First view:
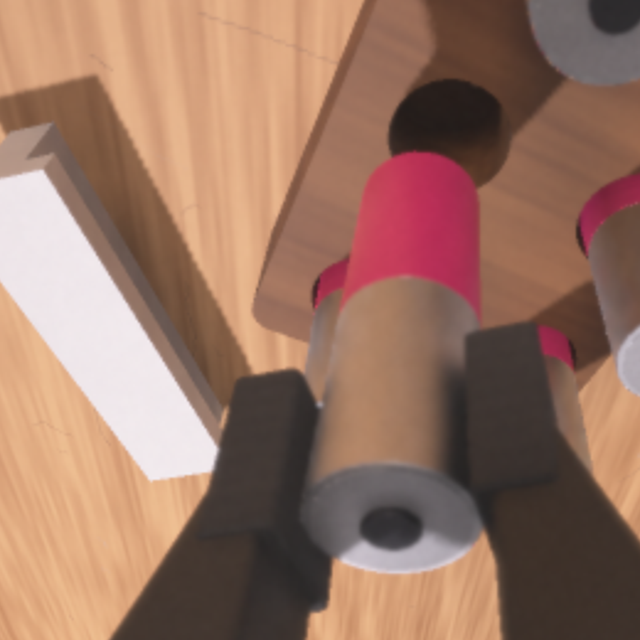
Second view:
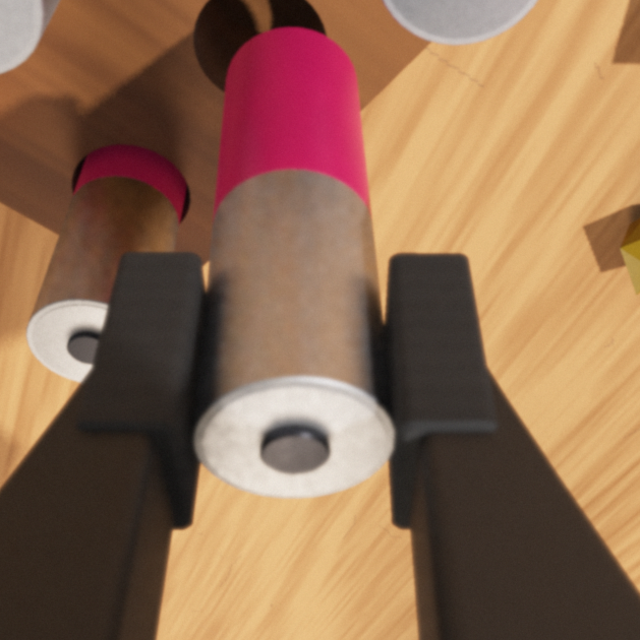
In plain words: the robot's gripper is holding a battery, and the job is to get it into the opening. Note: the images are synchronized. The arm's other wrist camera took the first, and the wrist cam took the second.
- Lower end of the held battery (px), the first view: [420, 205]
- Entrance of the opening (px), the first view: [449, 140]
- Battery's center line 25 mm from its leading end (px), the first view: [413, 289]
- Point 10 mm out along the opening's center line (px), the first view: [450, 165]
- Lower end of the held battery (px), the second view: [292, 86]
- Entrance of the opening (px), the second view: [260, 45]
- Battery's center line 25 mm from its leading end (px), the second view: [292, 181]
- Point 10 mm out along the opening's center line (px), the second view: [257, 74]
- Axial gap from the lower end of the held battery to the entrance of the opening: 1.77 cm
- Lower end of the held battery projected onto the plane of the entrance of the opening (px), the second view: [295, 34]
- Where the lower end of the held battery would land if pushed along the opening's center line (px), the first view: [421, 158]

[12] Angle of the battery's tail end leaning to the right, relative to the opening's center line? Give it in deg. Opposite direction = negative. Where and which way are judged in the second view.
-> 2

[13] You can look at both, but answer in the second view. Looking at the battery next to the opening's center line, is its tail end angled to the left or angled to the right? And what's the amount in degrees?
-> Right, 2°

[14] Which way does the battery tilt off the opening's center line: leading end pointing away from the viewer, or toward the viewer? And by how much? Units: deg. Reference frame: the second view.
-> Toward, 1°

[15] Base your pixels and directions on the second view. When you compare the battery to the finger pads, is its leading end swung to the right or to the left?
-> Left

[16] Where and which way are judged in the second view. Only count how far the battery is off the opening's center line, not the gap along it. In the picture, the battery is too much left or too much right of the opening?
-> Too much right

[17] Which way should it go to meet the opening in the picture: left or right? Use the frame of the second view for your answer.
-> Left

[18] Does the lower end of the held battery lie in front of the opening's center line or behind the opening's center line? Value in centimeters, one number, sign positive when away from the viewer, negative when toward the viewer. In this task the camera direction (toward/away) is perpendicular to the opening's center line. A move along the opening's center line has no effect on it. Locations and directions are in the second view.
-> -0.29

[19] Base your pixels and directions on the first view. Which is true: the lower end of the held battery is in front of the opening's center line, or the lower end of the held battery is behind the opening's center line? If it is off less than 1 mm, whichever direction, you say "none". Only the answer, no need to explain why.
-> Behind
